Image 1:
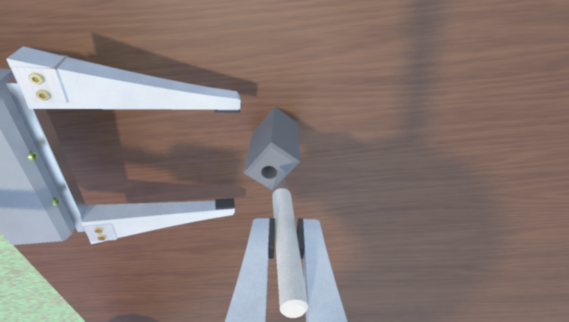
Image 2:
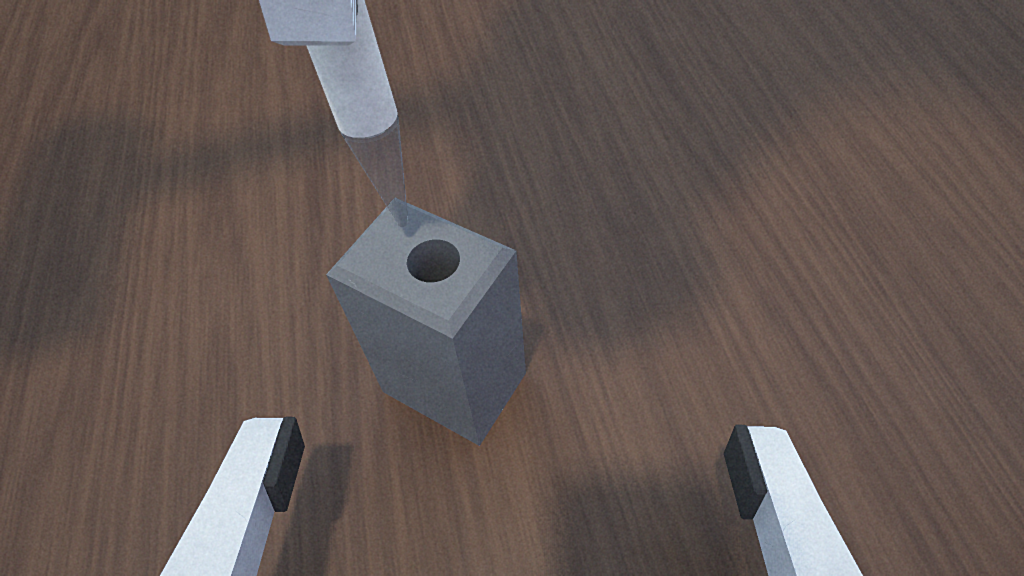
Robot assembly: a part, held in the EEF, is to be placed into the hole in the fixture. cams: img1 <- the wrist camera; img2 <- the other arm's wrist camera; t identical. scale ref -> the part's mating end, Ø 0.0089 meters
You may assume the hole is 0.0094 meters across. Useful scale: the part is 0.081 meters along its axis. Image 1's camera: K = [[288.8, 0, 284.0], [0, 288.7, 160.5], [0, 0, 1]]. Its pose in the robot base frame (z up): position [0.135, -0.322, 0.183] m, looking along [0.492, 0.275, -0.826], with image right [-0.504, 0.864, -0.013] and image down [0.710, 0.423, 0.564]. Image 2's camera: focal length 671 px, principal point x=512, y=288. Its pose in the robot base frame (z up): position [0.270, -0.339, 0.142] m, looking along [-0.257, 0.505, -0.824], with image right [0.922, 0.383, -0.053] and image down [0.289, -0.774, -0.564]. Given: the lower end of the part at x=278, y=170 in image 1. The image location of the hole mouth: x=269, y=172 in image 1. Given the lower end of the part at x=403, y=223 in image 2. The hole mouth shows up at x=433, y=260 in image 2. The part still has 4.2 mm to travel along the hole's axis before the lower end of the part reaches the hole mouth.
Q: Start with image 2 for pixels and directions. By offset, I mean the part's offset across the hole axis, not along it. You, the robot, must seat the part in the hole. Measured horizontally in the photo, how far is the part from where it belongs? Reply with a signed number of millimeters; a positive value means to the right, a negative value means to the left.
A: -3 mm

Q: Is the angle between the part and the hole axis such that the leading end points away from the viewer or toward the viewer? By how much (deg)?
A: Toward, 6°

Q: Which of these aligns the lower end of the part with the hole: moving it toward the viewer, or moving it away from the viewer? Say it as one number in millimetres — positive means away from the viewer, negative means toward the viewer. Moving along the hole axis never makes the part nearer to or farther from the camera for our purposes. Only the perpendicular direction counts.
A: -6

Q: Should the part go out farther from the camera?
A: No

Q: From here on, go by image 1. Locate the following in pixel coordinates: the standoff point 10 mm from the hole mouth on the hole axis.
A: x=268, y=183

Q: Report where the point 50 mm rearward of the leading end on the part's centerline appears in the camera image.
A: x=286, y=238

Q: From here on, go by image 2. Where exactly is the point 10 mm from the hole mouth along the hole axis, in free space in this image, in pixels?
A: x=424, y=223

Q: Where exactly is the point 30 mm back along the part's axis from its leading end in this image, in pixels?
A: x=351, y=72

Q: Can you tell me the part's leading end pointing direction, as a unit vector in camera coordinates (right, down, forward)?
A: [0.11, 0.63, 0.77]

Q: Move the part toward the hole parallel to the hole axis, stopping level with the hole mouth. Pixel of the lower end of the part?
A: x=407, y=238

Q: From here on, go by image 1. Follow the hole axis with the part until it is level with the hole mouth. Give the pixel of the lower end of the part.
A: x=279, y=166
